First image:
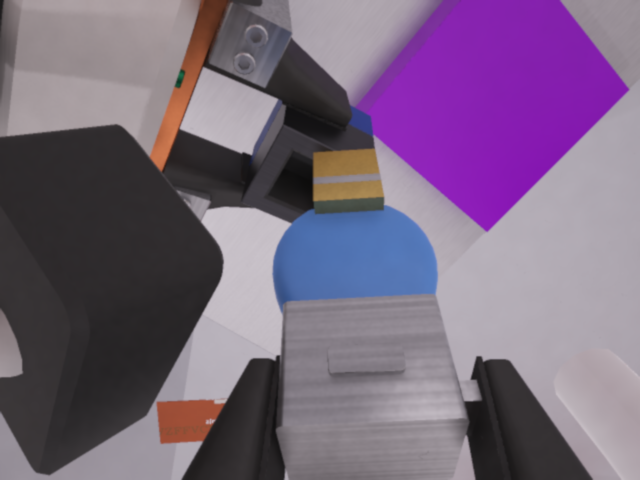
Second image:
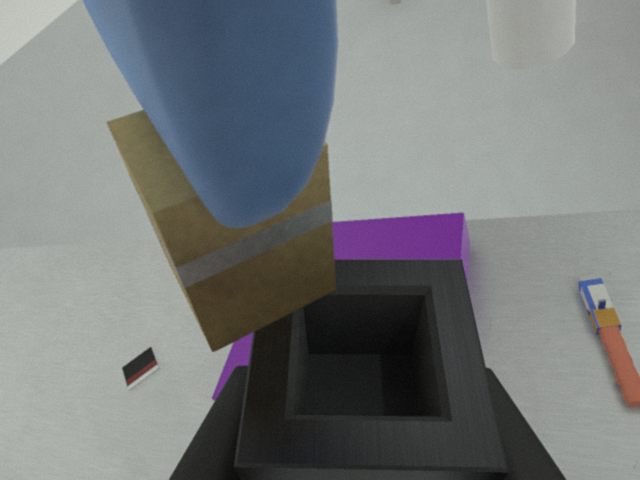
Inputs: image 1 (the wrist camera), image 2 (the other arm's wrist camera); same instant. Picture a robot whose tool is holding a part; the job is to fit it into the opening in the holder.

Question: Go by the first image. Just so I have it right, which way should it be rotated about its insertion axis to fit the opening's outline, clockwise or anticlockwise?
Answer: Clockwise
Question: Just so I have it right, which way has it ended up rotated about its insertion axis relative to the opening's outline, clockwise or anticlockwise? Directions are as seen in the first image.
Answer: Anticlockwise
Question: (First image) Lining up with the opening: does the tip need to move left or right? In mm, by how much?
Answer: 11.4 mm left
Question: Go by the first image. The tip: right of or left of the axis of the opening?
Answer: right
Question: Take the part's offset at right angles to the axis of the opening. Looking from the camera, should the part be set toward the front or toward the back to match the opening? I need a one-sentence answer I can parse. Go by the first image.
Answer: It should be set toward the back.
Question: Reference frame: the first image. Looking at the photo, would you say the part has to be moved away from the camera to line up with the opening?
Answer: Yes
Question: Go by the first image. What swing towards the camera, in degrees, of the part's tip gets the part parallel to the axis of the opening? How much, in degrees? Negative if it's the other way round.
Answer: 0
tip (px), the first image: [344, 174]
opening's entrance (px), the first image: [306, 187]
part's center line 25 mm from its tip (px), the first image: [350, 231]
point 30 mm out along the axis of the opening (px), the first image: [302, 252]
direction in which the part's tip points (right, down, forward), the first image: [-0.01, -0.66, 0.75]
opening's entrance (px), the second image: [365, 346]
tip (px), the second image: [249, 278]
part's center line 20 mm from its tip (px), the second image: [216, 155]
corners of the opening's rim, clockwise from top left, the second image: [301, 290], [425, 290], [443, 413], [292, 411]
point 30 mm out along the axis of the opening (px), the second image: [374, 183]
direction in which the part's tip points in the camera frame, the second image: [0.06, 0.69, 0.72]
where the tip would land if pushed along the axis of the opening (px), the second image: [259, 317]
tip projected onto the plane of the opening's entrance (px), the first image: [344, 157]
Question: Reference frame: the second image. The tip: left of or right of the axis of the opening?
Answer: left
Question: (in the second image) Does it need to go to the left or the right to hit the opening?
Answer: right
